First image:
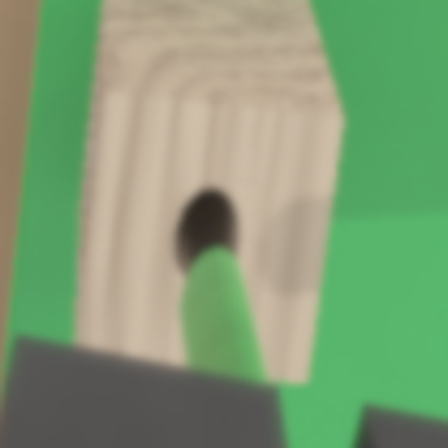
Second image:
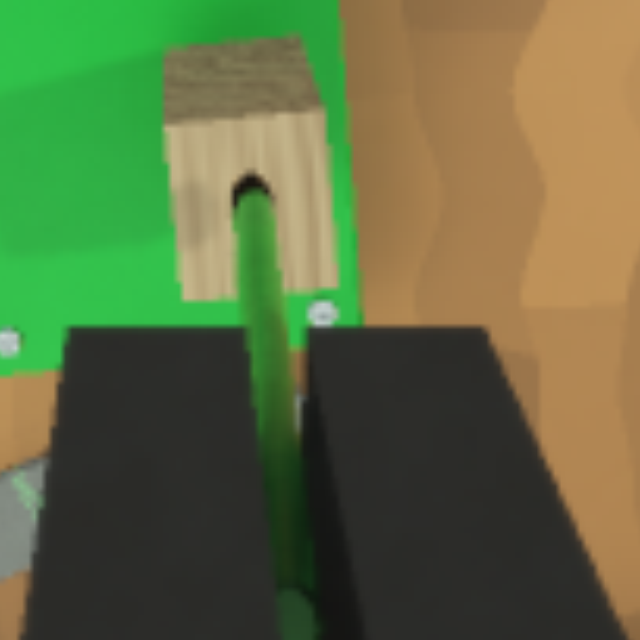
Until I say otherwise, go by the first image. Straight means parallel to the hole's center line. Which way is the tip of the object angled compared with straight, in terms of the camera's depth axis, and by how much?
Away from the camera, 3°
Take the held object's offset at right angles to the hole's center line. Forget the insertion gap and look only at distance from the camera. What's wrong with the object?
Too far from the camera.
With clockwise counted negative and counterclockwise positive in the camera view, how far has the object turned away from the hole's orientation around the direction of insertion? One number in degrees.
-6°
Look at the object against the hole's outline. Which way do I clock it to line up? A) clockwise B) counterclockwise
B
